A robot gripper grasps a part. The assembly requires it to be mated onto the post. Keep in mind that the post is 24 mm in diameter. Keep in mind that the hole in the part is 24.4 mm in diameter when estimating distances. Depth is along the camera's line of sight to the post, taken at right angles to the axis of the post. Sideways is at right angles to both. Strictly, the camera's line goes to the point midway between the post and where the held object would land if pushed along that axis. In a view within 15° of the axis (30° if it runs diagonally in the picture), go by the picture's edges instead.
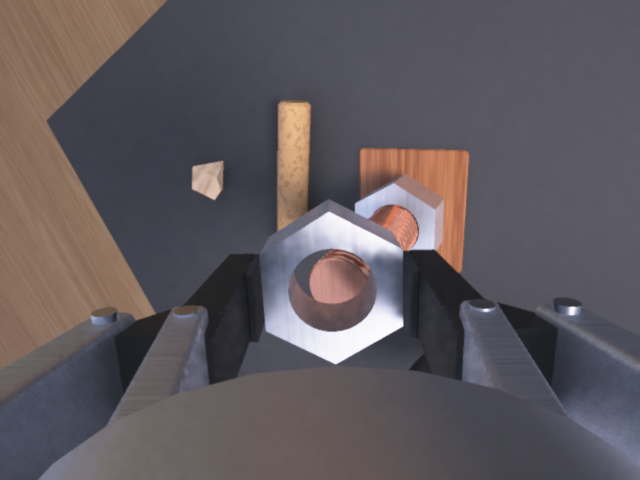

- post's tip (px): (337, 289)
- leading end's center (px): (331, 267)
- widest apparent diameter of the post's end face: 63 px
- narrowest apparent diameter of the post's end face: 51 px
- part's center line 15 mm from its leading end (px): (332, 284)
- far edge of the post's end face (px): (320, 306)
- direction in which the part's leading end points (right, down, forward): [0.02, -0.25, 0.97]
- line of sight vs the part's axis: 18 degrees
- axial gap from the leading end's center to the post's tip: 9.9 mm
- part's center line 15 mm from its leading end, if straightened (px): (310, 287)
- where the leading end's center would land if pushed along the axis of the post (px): (343, 256)
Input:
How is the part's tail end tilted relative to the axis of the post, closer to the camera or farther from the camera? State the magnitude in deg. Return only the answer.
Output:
21 degrees closer
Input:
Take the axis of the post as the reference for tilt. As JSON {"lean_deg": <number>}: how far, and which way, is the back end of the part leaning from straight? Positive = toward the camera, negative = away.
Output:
{"lean_deg": 21}
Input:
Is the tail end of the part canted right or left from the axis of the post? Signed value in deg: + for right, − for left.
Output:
14
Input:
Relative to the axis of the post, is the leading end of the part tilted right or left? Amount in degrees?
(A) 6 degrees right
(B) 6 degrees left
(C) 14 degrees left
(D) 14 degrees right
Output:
C
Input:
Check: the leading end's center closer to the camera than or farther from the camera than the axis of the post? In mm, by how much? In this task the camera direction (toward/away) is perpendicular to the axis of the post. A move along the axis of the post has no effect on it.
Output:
11.2 mm closer
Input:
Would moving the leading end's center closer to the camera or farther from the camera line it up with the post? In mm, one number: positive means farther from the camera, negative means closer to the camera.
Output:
11.2
